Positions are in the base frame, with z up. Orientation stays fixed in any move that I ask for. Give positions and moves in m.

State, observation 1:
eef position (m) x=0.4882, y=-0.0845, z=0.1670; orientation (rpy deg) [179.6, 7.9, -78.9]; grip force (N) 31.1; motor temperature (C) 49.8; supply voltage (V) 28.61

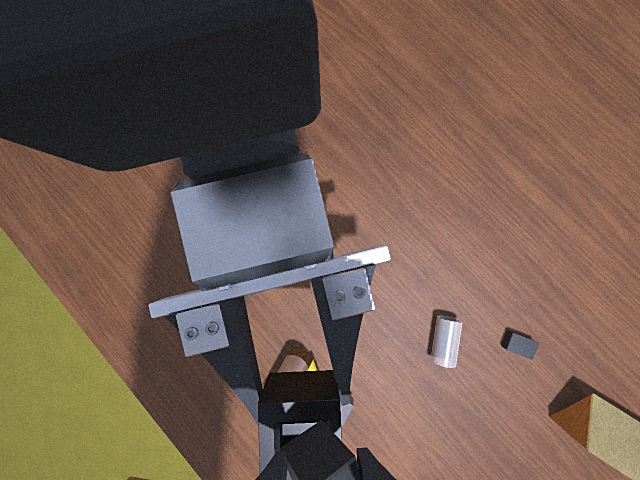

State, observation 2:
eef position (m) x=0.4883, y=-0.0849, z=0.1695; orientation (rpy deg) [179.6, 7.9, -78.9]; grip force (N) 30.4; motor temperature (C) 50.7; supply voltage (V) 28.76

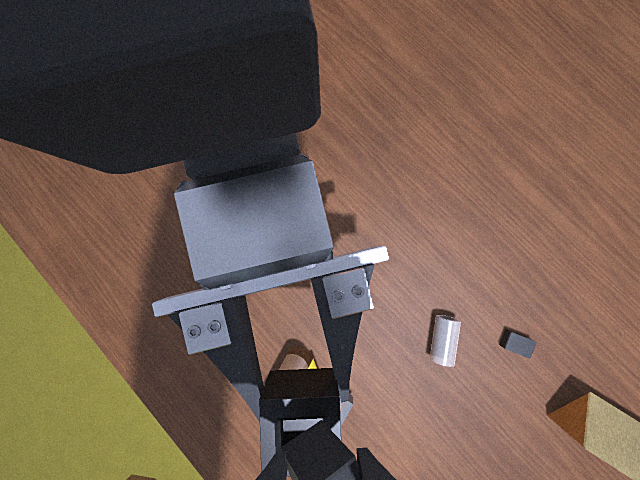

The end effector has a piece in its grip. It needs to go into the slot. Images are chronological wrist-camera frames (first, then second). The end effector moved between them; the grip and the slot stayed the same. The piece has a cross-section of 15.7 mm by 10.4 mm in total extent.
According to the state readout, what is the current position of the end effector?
x=0.4883, y=-0.0849, z=0.1695
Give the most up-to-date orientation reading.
[179.6, 7.9, -78.9]
